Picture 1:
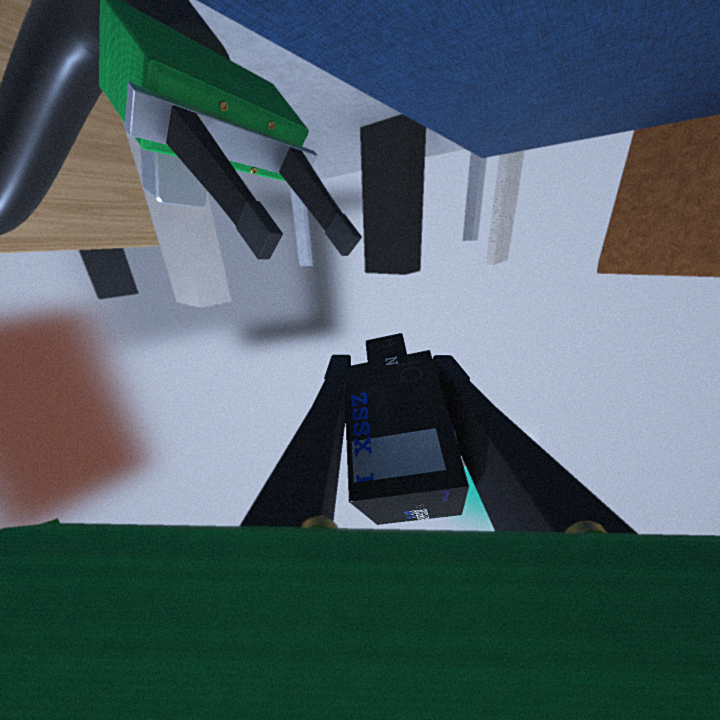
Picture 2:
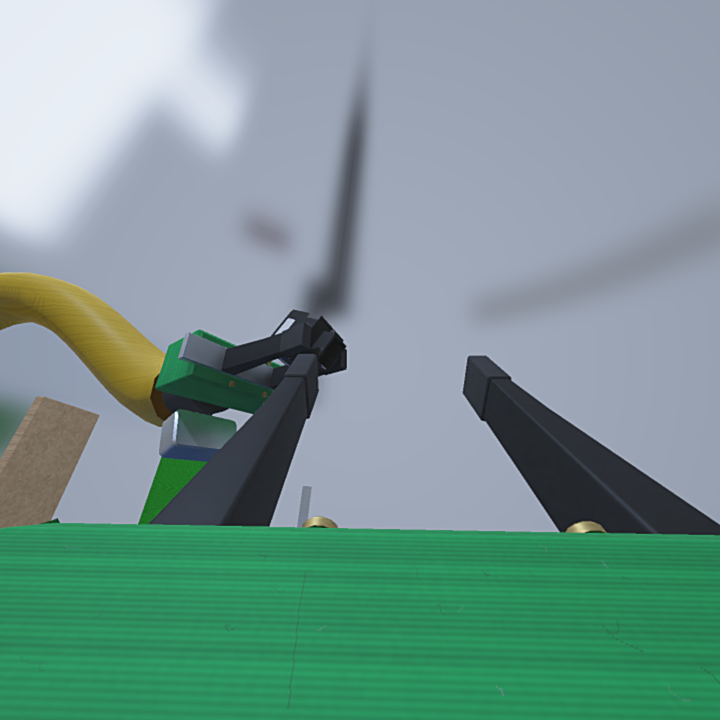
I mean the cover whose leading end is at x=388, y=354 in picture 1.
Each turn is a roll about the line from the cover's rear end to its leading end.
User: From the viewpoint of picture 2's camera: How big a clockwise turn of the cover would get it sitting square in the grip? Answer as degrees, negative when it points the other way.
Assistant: -13

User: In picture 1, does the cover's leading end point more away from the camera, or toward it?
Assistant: away

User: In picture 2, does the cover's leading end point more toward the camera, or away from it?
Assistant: toward

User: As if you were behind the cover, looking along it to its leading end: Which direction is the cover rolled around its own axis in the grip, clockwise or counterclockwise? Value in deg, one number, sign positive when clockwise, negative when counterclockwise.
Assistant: -13

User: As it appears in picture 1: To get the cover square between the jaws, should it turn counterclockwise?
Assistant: no
